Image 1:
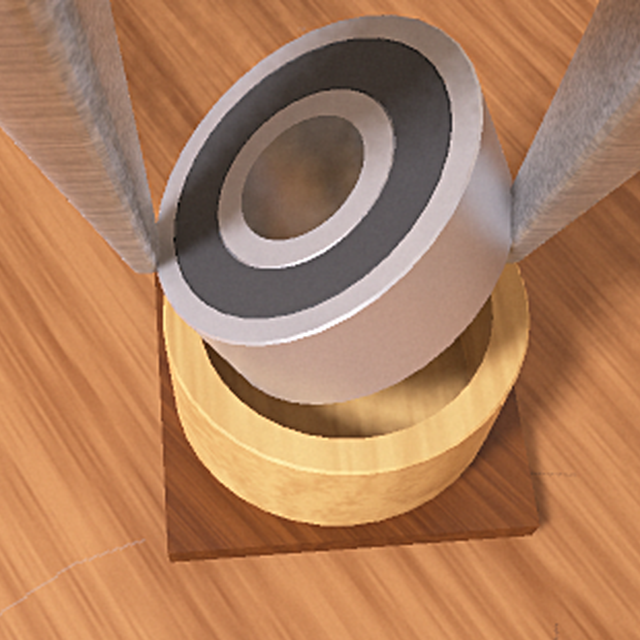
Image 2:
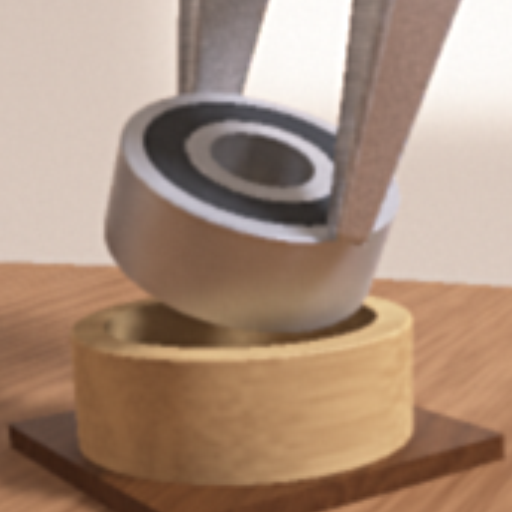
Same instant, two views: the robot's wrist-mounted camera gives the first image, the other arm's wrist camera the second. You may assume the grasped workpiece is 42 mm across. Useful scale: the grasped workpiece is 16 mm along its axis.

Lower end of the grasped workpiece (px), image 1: (352, 256)
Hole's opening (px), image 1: (344, 308)
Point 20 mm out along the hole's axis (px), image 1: (359, 202)
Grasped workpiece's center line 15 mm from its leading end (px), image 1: (302, 181)
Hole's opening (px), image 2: (240, 317)
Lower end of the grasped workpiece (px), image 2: (239, 247)
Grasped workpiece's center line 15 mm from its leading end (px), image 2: (261, 162)
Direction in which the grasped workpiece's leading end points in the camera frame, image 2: [-0.26, 0.74, 0.61]
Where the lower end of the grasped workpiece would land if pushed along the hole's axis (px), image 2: (241, 317)
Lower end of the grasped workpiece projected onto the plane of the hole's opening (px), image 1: (344, 309)

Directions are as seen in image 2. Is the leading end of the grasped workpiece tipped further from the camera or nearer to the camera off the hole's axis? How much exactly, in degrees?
Further, 25°

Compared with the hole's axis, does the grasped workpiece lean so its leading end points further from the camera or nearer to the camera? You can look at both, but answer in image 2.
Further

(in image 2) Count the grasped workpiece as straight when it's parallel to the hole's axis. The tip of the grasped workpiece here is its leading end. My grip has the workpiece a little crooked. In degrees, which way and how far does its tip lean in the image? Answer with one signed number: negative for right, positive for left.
14°

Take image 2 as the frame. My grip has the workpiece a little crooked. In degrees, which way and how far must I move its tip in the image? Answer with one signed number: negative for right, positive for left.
-14°

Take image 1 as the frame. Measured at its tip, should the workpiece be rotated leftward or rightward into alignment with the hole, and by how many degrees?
Leftward, 28°

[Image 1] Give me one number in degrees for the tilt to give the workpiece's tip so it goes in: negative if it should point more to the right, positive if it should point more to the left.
+28°
